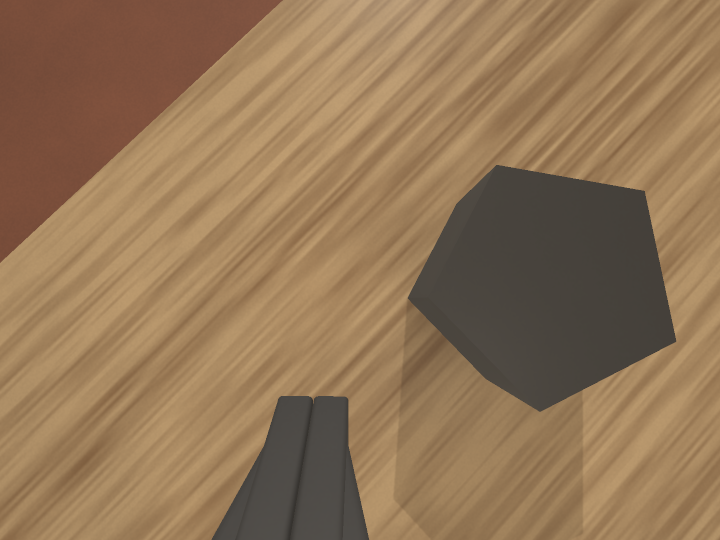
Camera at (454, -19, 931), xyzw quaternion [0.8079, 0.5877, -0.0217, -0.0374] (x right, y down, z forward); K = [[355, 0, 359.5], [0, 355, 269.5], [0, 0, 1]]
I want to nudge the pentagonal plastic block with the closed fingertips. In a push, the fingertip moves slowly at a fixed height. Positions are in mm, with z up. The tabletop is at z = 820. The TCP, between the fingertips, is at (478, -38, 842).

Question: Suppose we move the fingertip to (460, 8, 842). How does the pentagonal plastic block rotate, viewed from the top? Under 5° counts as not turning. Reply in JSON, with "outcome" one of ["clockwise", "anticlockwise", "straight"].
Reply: {"outcome": "clockwise"}

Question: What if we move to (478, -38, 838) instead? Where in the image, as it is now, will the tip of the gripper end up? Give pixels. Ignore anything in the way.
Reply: (316, 414)

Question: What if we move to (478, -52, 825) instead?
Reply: (274, 416)
